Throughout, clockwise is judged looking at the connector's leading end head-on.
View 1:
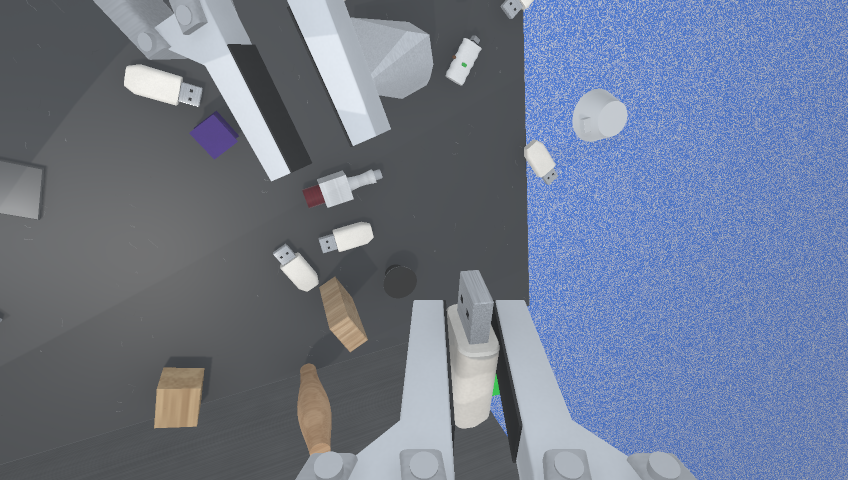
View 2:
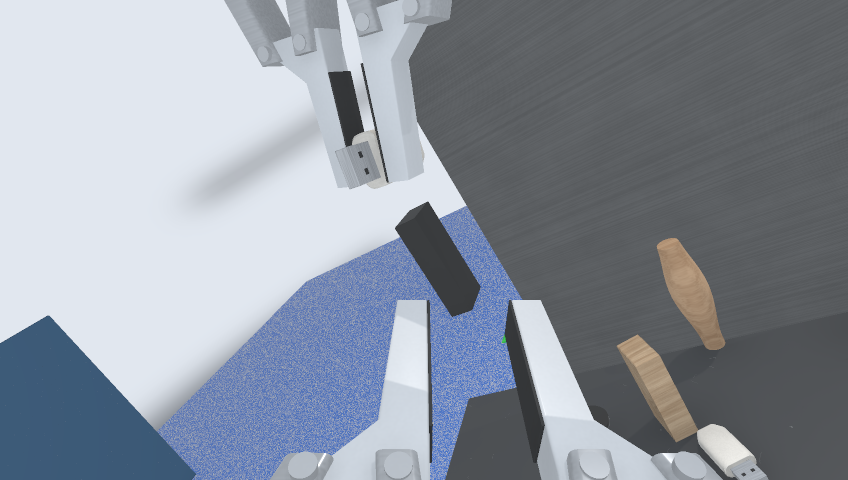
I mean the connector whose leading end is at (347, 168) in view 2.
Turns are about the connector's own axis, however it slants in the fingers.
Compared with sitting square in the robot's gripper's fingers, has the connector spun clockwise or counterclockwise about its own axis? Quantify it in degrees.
counterclockwise, 10°
